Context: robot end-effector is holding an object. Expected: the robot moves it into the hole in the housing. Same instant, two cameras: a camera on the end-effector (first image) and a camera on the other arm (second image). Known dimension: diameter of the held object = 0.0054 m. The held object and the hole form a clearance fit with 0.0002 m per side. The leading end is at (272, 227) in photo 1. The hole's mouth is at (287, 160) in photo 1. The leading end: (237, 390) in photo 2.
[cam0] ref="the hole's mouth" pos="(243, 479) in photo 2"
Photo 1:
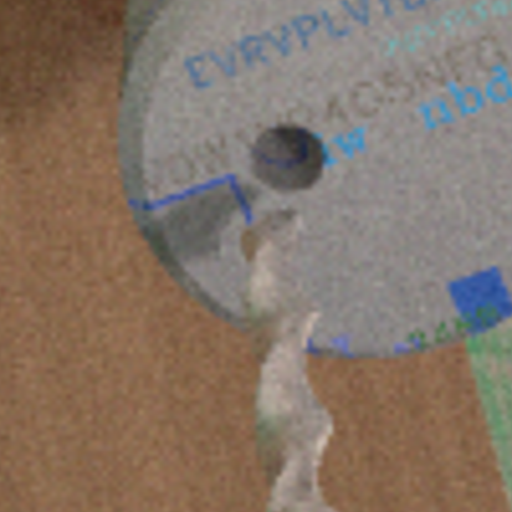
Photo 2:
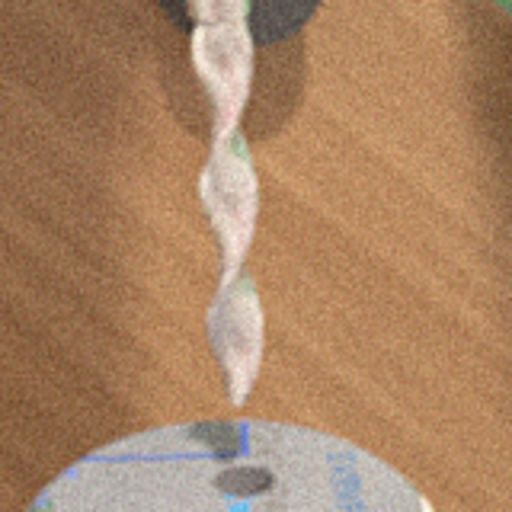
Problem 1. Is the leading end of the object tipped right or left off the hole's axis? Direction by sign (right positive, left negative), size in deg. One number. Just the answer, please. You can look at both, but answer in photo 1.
-2

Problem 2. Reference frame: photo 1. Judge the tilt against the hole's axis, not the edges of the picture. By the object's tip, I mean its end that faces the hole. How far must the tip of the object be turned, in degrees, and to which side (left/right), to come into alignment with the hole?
2 degrees, right
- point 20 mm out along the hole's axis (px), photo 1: (293, 301)
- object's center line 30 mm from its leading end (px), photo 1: (297, 468)
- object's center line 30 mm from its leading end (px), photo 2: (223, 90)
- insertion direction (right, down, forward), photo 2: [0.03, 0.96, 0.26]
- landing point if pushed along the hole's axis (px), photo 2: (239, 471)
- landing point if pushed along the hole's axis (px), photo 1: (270, 170)

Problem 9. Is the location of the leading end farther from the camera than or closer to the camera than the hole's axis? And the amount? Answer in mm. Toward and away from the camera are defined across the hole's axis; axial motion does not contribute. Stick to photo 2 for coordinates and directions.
farther, 1.5 mm

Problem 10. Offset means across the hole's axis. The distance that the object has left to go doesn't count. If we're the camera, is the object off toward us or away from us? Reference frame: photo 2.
away from us
